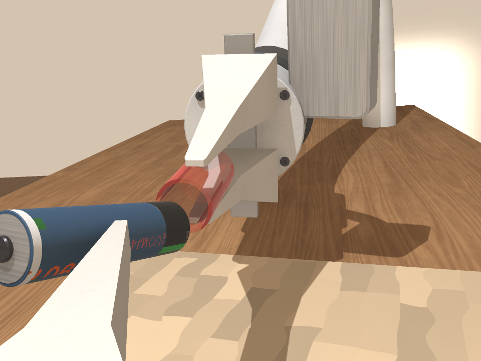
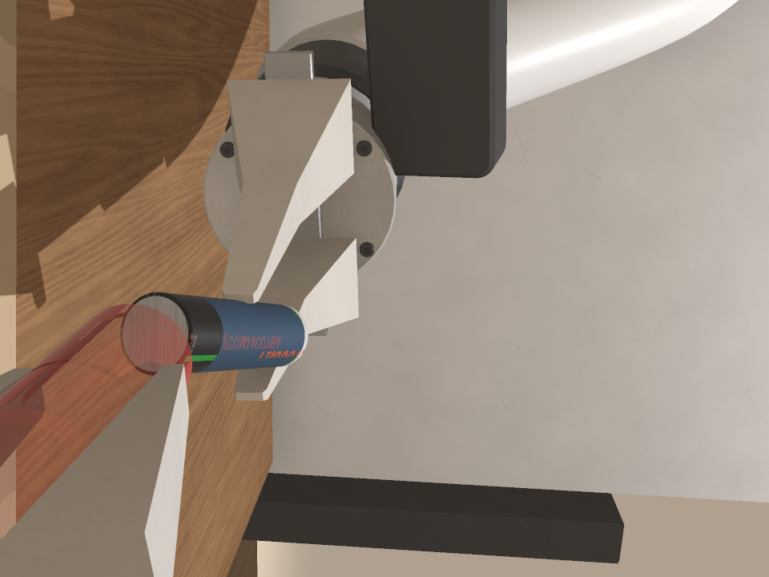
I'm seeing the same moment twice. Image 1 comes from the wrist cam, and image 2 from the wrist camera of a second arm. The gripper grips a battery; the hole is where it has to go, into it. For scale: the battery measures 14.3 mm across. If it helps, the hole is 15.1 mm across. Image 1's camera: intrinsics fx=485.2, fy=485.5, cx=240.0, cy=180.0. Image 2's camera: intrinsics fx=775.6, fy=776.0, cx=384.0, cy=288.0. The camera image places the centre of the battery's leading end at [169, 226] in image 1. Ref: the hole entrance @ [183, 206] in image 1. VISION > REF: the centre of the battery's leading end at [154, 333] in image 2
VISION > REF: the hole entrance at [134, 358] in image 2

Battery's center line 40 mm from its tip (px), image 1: [50, 242]
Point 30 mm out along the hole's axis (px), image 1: [150, 251]
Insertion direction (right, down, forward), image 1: [0.16, -0.31, 0.94]
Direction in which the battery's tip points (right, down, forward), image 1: [0.48, 0.00, 0.88]
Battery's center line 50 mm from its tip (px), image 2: [280, 335]
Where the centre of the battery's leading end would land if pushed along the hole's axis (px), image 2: [129, 362]
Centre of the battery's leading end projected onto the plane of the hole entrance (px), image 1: [182, 209]

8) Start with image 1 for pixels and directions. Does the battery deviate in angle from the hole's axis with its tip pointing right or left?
Right

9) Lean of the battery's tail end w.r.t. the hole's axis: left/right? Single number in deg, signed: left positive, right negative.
20

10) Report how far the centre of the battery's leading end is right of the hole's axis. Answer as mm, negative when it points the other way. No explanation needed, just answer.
0

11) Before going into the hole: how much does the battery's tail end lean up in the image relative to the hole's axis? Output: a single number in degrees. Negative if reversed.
16

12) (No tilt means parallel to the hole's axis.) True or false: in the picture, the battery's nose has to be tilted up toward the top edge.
True

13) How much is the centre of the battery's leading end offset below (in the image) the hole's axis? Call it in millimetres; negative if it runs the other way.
1

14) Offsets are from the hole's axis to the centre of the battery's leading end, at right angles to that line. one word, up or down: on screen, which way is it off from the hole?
down
